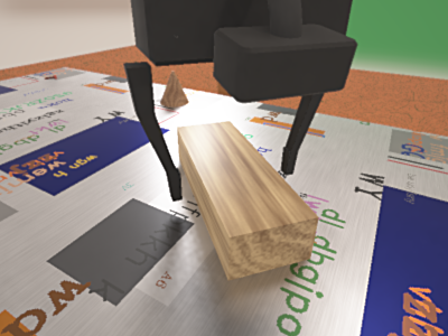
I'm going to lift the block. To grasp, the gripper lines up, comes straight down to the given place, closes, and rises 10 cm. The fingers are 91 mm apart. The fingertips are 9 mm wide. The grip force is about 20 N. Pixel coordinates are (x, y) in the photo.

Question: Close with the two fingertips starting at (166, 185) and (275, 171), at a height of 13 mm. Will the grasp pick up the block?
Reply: Yes
